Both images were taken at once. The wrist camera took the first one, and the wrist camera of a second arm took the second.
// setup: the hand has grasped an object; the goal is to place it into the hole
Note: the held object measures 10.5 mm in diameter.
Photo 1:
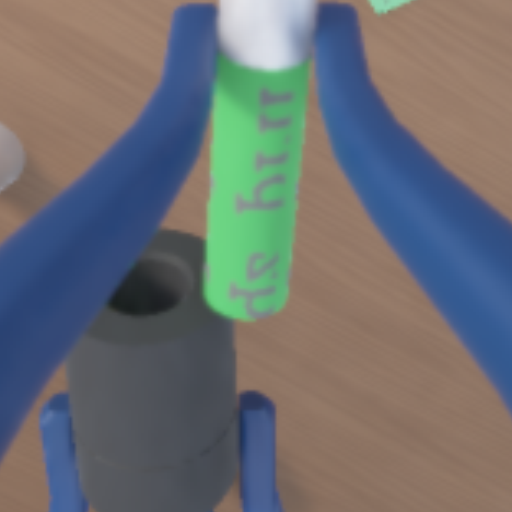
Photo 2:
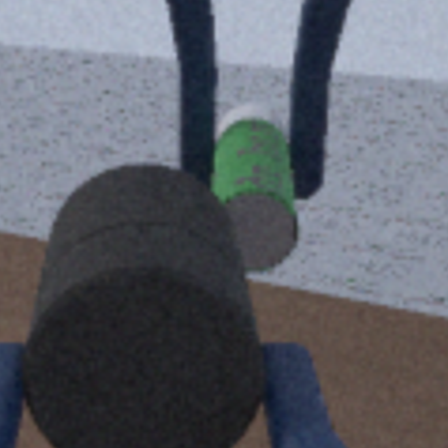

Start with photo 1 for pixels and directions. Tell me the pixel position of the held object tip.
[246, 293]
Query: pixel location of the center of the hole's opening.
[145, 282]
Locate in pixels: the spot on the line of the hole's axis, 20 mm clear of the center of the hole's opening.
[135, 151]
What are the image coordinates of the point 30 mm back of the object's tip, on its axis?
[262, 85]
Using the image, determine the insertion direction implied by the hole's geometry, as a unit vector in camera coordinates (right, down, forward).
[0.01, 0.89, 0.45]
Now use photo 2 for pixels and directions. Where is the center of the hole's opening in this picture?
[143, 256]
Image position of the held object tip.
[253, 232]
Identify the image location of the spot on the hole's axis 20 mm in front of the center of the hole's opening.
[143, 204]
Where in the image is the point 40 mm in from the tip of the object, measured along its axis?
[251, 144]
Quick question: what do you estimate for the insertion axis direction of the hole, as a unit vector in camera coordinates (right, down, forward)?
[0.00, 0.43, -0.90]
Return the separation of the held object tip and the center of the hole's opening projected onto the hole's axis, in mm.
1 mm
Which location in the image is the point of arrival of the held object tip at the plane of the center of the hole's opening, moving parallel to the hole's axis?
[254, 233]
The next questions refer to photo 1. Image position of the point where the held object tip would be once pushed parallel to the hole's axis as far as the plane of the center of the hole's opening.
[246, 296]
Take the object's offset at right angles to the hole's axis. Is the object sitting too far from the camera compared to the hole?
No
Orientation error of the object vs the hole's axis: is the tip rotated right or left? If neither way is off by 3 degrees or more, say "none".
Left
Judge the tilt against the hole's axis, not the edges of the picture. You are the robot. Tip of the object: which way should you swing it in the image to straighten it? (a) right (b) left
a
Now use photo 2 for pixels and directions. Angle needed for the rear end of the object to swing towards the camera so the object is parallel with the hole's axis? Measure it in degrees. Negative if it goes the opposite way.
1
